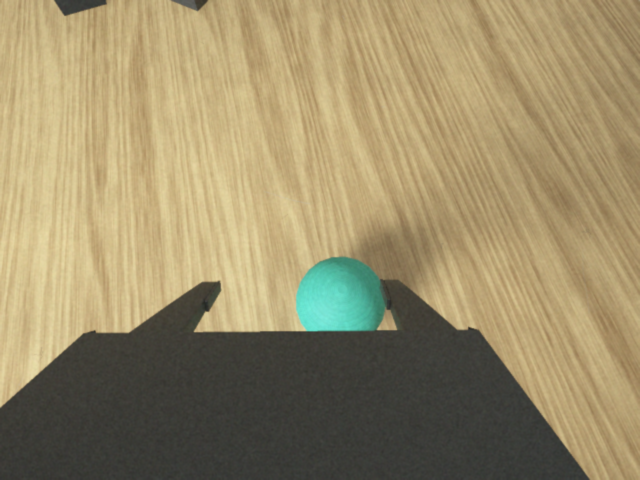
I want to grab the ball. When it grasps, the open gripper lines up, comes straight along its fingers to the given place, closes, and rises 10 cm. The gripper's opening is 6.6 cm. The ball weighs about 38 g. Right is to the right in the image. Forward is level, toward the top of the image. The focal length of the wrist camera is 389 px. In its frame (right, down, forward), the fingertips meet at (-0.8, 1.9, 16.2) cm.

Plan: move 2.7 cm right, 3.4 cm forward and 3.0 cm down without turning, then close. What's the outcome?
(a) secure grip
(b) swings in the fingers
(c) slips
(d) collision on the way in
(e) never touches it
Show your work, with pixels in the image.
Open fingertips: (294, 238) and (421, 236)
Their height above the table: 5.1 cm
Way in: clear.
Between the pads: nothing. They close 1.1 cm to the side of it.
Answer: e
